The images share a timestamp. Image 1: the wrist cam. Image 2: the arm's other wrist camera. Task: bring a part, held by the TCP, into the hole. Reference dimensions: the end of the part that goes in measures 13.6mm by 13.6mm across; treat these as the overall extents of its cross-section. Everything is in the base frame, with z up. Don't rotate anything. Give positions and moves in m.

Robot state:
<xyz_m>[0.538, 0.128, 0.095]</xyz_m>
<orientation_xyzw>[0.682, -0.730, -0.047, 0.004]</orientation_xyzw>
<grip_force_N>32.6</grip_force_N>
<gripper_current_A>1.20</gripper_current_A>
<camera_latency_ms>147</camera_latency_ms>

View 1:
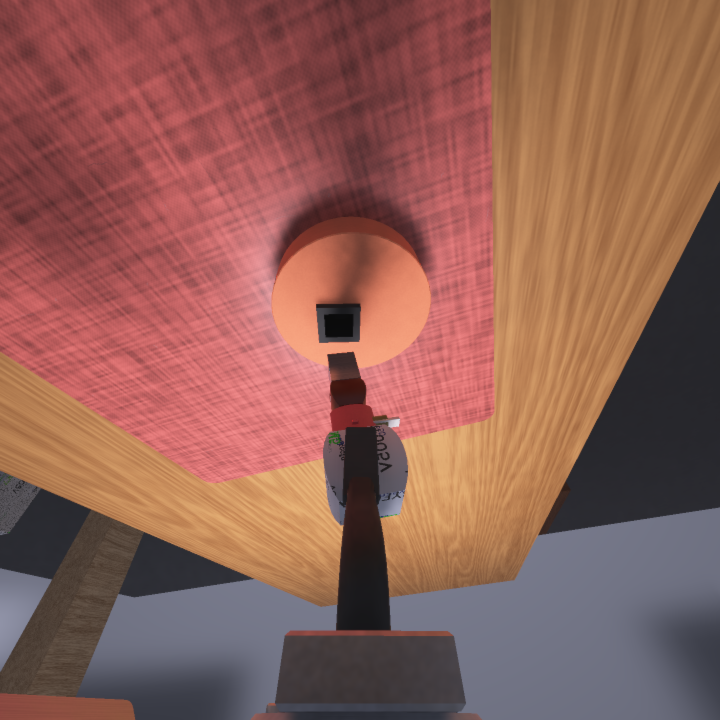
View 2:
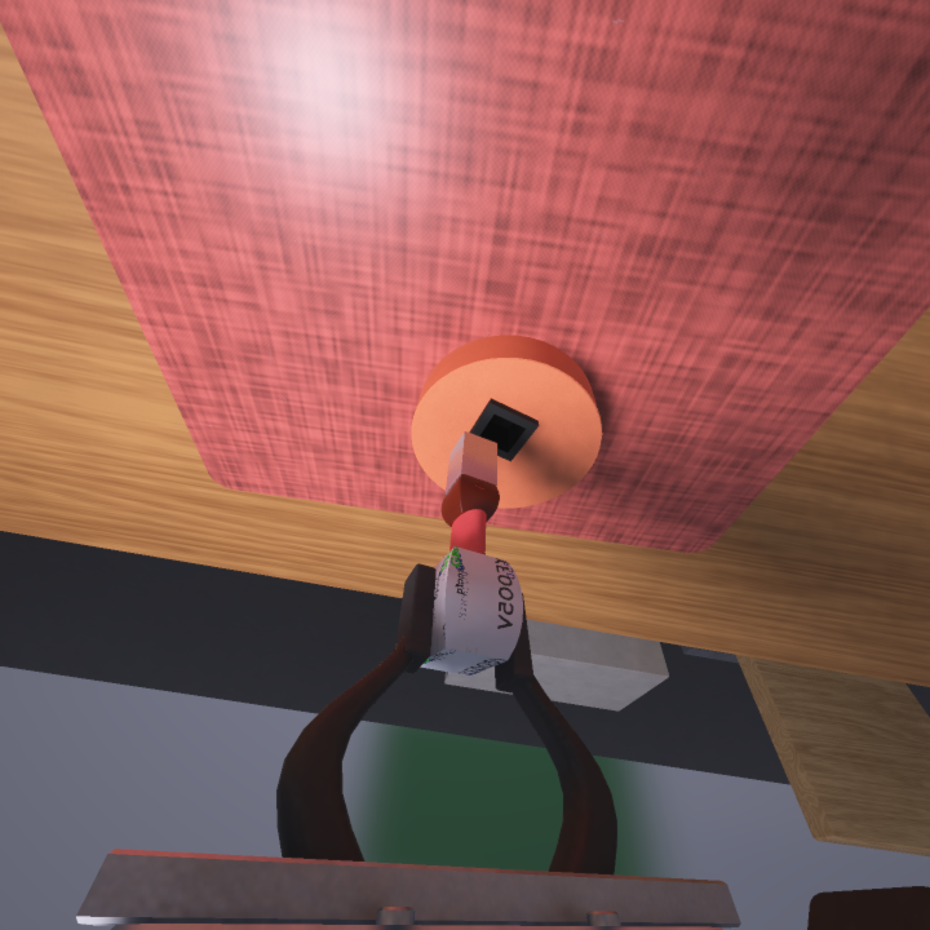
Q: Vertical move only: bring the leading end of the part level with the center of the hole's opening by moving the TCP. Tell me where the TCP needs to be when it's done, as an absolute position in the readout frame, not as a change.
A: [0.538, 0.128, 0.079]
